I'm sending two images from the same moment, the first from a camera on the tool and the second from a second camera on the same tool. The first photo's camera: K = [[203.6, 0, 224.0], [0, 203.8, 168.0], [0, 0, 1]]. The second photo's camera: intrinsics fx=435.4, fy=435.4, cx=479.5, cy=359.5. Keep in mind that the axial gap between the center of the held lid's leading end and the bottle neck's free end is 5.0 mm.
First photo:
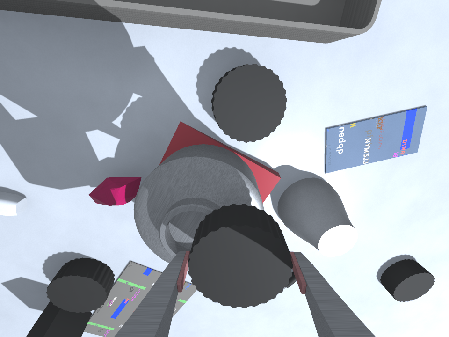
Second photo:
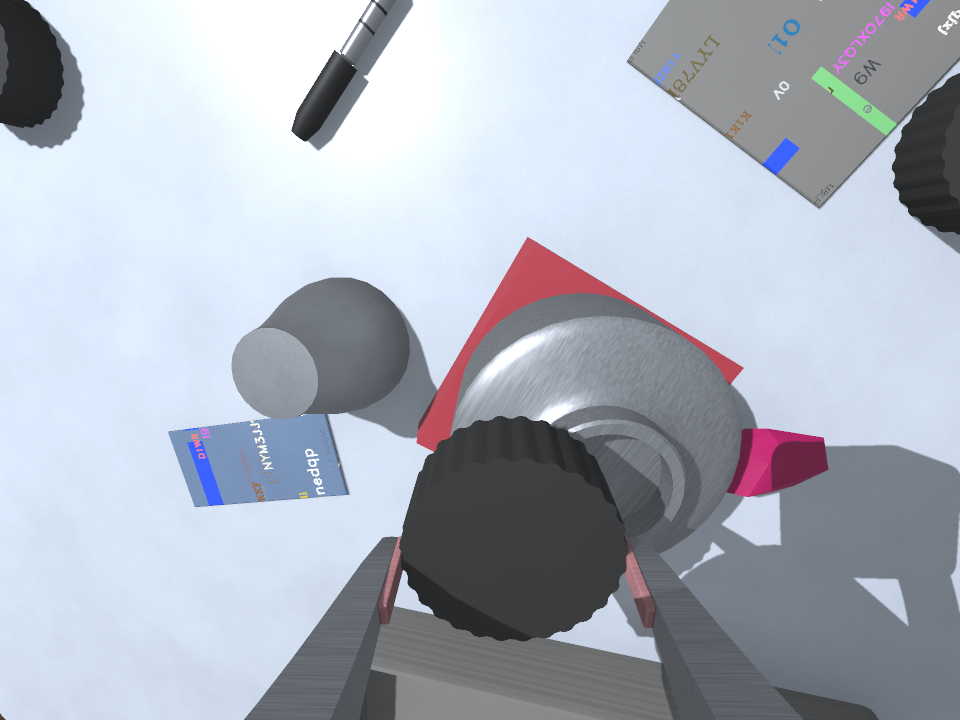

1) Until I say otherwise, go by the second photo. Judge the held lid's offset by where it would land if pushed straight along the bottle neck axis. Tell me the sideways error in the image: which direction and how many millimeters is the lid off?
Left, 25.8 mm
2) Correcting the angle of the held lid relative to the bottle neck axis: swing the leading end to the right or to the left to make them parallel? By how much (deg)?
0.0 deg
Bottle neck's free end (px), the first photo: [194, 236]
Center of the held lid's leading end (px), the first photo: [238, 243]
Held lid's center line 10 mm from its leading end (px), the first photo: [239, 255]
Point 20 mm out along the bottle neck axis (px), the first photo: [187, 262]
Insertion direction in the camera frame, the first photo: [0.03, -0.32, 0.95]
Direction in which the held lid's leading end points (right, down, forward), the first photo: [0.03, -0.32, 0.95]
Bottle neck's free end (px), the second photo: [606, 492]
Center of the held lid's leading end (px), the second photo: [510, 502]
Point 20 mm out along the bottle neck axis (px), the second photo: [627, 545]
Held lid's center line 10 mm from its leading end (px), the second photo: [511, 528]
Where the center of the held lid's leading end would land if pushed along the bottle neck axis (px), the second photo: [509, 491]
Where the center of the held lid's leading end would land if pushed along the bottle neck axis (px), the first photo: [238, 237]
